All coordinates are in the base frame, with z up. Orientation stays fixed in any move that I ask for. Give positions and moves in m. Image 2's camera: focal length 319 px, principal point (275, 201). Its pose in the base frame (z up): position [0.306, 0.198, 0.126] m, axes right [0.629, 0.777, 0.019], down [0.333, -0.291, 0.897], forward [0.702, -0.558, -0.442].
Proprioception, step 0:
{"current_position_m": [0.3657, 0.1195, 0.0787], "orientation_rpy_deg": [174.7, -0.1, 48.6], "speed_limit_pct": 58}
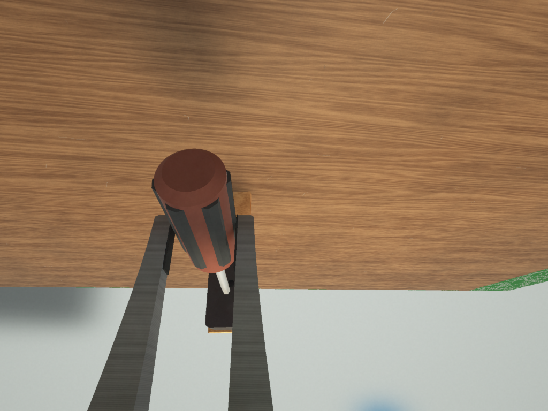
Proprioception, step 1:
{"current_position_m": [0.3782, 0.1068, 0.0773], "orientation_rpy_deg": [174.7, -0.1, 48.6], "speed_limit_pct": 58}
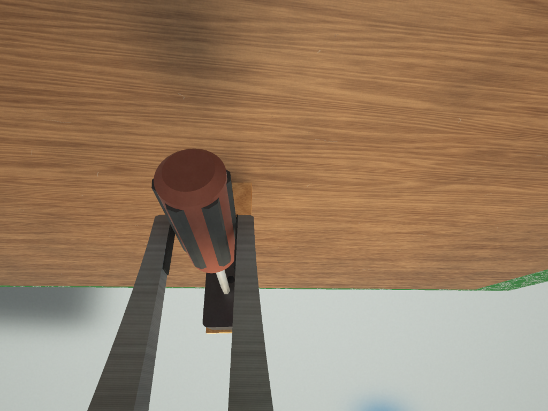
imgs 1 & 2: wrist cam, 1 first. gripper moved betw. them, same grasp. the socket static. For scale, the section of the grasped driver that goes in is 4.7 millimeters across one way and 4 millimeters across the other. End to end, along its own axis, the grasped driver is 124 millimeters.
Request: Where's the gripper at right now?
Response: [0.3782, 0.1068, 0.0773]
